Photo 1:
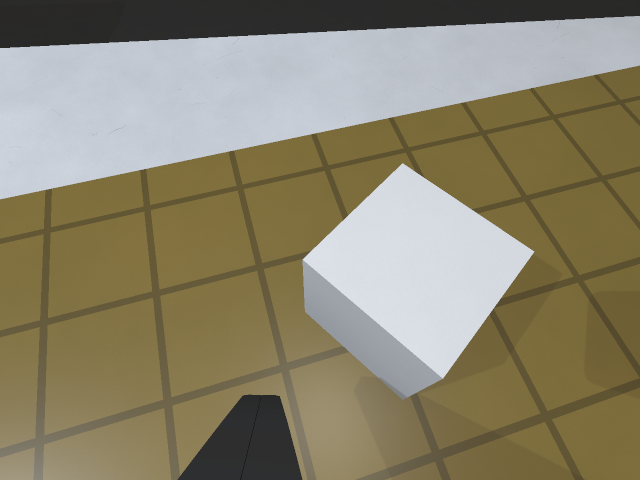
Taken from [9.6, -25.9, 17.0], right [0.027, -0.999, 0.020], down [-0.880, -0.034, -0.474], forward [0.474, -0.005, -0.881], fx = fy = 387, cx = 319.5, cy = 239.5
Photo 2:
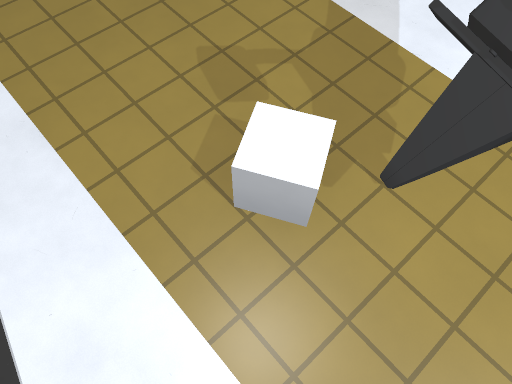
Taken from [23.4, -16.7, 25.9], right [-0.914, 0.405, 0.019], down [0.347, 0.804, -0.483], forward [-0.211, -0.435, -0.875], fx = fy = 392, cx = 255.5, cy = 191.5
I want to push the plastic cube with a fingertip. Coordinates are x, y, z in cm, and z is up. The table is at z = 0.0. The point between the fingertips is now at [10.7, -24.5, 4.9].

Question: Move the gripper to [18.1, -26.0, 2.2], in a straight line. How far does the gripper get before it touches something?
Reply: About 4.3 cm
